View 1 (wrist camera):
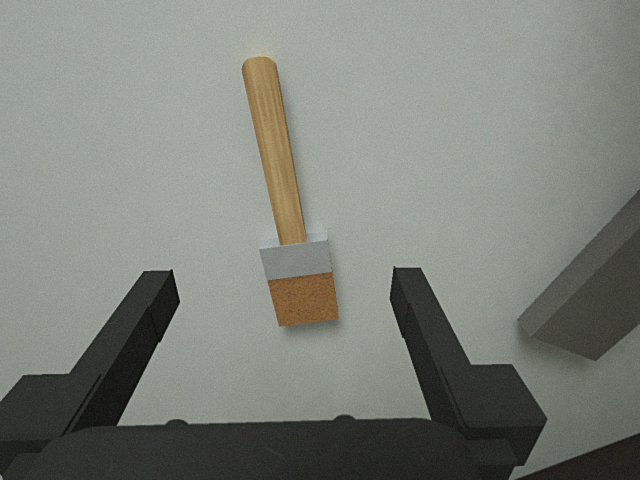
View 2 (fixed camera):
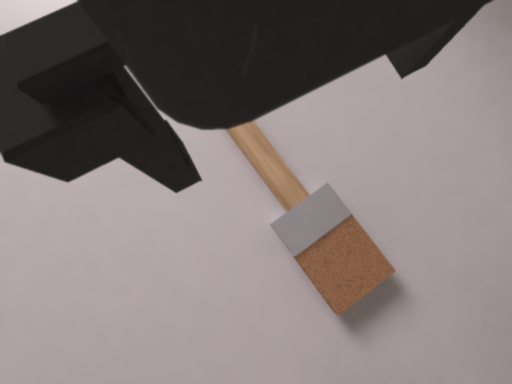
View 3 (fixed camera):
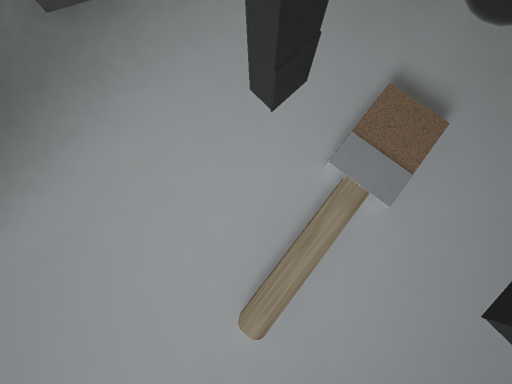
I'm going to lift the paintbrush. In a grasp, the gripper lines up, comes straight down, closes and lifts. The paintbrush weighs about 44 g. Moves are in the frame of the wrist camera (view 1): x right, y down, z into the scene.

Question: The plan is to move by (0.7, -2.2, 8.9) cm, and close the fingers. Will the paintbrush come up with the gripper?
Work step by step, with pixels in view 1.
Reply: Open fingertips: (241, 235) and (374, 234)
Their height above the table: 0.9 cm
Way in: clear.
The fingers overlap it by 0.4 cm from their tips.
Width at the pads: 3.4 cm
Once gripped, the pads press on it about 5° from head-on.
Weight: about 44 g
Center of mass: (293, 237), 0.3 cm horizontally from the middle of where it's gripped
The pads can hold that.
Answer: Yes.

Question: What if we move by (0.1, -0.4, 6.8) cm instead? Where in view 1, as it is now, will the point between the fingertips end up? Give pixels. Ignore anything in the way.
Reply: (298, 263)

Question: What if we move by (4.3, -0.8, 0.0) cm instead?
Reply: (387, 264)

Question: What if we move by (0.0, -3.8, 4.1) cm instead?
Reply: (292, 203)

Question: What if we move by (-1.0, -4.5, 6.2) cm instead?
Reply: (278, 195)
